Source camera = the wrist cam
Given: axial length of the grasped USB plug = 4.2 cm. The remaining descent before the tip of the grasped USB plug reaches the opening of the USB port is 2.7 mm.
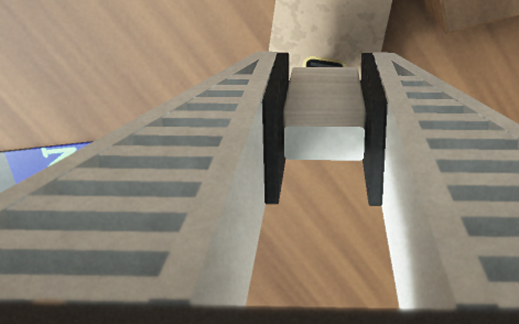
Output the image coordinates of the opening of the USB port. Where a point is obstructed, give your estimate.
(324, 67)
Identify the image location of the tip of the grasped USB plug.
(324, 72)
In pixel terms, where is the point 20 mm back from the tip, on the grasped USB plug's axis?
(324, 99)
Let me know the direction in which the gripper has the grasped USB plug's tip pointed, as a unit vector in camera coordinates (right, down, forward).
[0.02, -0.34, 0.94]
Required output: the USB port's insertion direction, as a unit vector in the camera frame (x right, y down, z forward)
[-0.02, -0.41, 0.91]
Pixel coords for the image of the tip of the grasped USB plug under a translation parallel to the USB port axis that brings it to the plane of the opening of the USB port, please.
(324, 68)
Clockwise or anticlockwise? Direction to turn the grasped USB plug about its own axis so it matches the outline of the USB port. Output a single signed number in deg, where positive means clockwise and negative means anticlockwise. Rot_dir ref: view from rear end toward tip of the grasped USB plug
9
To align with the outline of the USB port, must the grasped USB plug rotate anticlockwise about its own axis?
No
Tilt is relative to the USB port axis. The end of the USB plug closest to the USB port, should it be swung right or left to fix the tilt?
It should be swung left.
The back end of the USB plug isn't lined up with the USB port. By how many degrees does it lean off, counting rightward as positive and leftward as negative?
-2°
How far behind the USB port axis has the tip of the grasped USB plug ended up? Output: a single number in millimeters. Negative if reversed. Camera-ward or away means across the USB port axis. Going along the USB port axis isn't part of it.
0.3
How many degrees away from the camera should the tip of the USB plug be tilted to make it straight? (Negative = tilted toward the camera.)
-5°
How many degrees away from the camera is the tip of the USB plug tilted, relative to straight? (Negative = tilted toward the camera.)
5°
